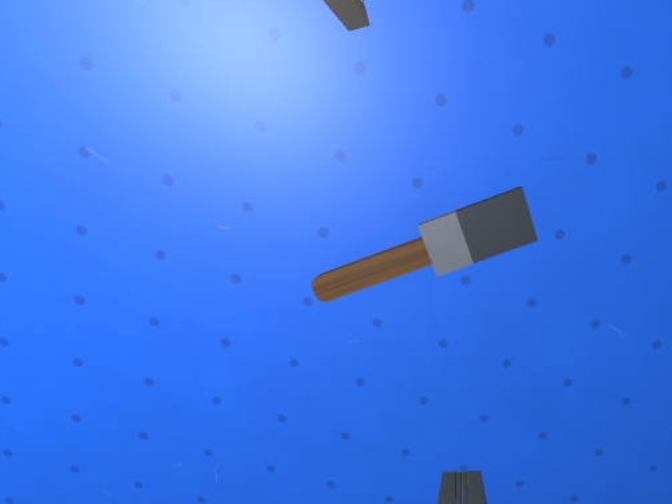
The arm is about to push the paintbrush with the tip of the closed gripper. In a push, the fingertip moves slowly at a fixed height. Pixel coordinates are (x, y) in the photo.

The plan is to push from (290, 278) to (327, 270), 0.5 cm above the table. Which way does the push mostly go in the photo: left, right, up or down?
right

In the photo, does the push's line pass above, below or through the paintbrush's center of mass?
Through it

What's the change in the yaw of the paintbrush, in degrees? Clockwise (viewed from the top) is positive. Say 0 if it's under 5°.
0
